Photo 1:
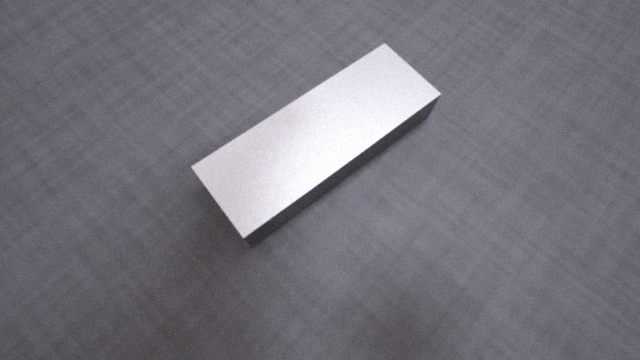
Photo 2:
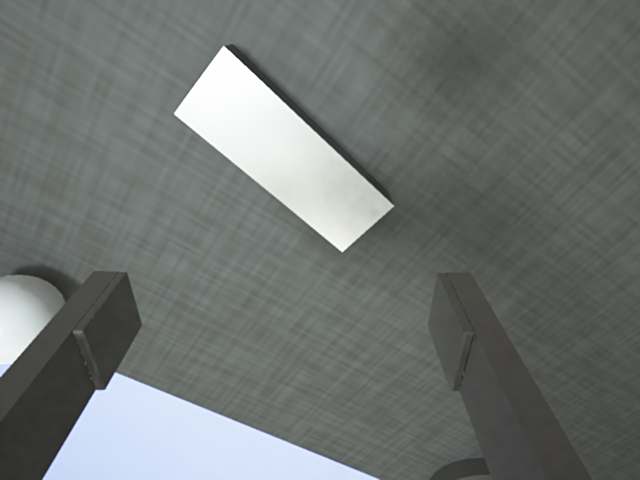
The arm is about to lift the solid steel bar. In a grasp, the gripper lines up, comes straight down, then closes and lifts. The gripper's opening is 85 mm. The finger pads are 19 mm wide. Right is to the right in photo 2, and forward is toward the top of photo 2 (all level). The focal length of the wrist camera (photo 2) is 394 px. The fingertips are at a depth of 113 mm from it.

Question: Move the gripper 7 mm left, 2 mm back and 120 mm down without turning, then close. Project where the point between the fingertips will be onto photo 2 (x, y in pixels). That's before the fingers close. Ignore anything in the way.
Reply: (289, 167)

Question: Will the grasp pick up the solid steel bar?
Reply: No

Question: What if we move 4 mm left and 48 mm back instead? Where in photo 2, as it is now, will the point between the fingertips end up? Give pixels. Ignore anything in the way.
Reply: (279, 409)

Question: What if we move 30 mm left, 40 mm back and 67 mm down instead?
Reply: (236, 278)

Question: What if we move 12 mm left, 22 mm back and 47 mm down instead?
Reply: (267, 271)

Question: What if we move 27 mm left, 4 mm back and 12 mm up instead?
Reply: (178, 339)
